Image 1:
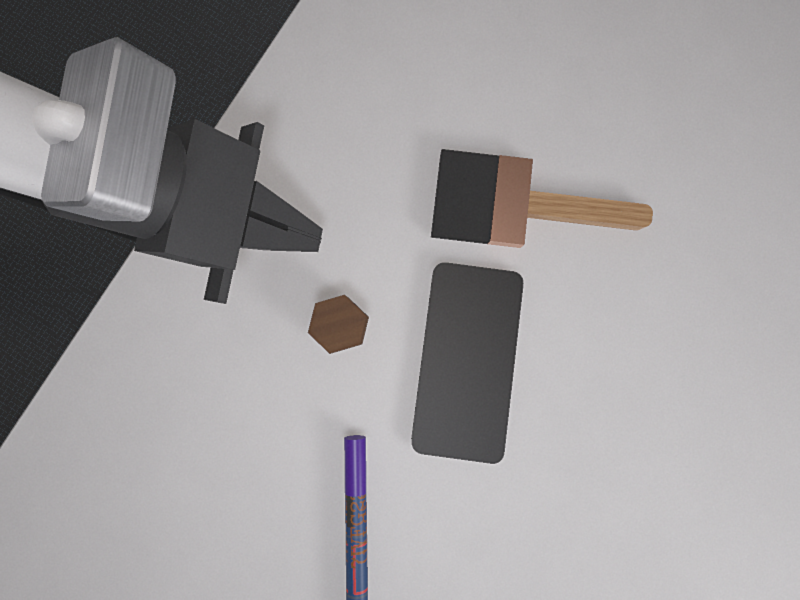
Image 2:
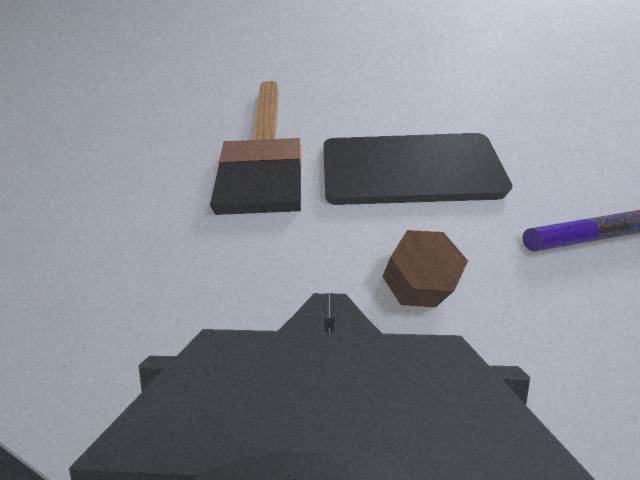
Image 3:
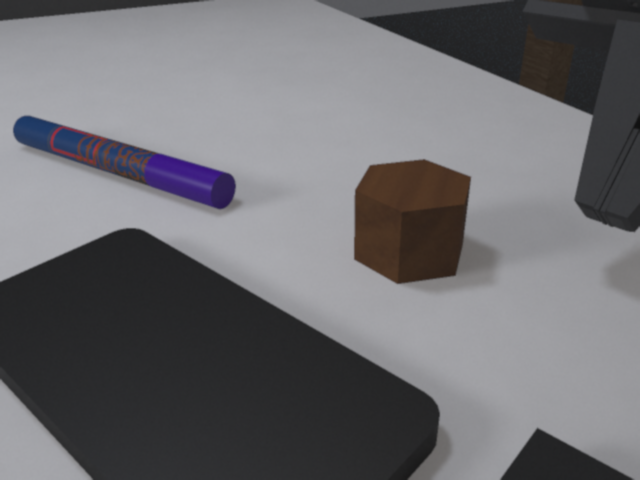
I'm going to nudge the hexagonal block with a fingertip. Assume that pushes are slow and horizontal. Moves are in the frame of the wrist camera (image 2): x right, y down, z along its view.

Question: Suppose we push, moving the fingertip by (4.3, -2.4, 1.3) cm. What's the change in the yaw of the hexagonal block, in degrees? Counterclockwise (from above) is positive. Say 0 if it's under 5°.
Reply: -17

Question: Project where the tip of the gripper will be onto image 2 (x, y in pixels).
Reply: (401, 260)

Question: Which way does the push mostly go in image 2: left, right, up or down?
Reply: right

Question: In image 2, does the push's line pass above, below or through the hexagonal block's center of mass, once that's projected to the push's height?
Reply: Above it
